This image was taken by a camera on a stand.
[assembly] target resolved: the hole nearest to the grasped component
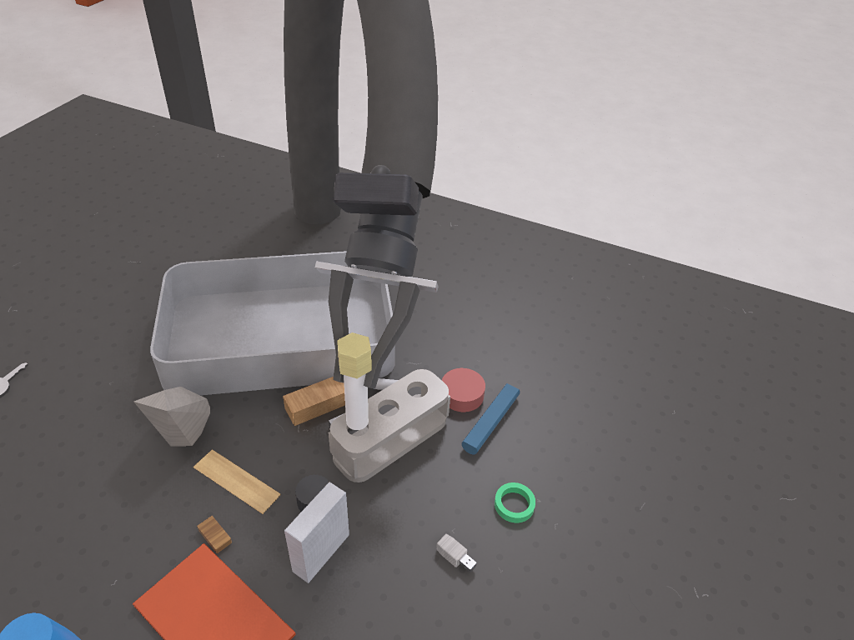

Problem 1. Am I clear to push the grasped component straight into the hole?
Yes. It's lined up and straight, so slide it straight in.
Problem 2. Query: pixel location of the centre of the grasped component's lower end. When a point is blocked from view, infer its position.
(357,422)
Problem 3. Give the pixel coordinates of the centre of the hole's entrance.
(357,427)
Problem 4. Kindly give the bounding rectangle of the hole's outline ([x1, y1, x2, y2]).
[346, 418, 368, 436]
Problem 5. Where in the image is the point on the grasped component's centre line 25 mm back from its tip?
(356,403)
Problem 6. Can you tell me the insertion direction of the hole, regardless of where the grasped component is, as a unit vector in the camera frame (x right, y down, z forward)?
[-0.04, 0.73, 0.68]
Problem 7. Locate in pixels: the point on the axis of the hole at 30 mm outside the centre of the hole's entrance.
(356,405)
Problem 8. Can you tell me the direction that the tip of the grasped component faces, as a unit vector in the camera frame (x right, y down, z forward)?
[-0.04, 0.73, 0.68]
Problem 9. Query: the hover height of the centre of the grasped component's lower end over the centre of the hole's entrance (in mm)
7.2
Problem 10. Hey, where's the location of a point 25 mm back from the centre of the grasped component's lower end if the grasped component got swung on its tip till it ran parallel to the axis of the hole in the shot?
(356,403)
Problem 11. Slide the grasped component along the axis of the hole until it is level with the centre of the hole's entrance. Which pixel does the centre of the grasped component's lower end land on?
(357,427)
